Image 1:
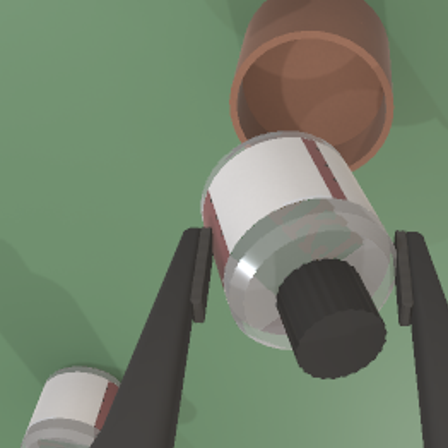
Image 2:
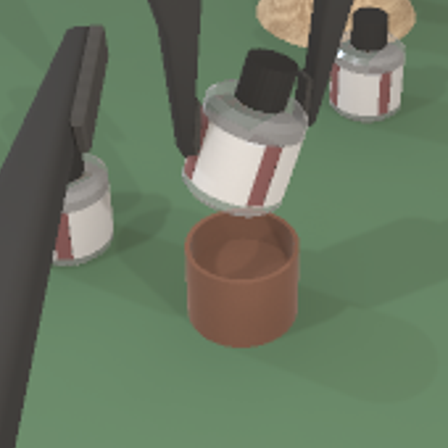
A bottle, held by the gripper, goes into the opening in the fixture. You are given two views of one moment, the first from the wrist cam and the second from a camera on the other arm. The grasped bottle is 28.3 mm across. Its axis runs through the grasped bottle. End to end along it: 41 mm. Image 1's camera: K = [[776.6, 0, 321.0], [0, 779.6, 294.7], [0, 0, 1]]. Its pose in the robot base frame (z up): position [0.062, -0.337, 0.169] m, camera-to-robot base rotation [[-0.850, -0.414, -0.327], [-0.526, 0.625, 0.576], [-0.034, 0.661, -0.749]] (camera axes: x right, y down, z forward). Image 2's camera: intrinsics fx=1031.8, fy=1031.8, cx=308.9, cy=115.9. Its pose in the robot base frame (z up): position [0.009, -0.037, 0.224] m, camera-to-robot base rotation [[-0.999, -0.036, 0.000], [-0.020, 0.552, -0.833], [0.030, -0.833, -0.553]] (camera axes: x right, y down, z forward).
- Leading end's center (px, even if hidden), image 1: (274, 194)
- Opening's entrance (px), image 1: (311, 110)
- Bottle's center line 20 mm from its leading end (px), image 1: (304, 260)
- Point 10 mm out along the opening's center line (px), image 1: (309, 135)
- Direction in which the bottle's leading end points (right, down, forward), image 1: [-0.29, -0.64, 0.71]
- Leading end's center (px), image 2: (230, 191)
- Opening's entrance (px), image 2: (242, 244)
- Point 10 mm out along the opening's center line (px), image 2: (242, 217)
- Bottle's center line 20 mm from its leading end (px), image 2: (251, 129)
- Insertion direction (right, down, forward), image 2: [-0.03, 0.83, 0.55]
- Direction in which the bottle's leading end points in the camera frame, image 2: [-0.31, 0.87, 0.39]
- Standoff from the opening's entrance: 24.2 mm
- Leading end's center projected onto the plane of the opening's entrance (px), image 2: (231, 258)
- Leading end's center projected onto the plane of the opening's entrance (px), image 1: (284, 128)

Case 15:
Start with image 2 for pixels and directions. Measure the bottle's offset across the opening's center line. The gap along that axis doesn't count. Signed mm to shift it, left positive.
-3.2 mm

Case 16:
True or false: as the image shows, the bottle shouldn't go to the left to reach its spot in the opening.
True

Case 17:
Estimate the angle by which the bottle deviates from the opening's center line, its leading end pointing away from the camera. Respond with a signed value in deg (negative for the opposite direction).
-8

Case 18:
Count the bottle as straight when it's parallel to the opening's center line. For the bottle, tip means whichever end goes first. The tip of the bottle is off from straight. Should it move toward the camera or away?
away

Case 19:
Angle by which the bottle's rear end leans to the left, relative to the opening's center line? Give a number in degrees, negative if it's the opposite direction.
-17

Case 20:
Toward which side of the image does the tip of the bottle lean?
Left

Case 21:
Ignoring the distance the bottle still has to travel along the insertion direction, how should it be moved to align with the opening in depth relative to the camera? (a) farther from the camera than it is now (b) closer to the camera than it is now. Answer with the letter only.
a
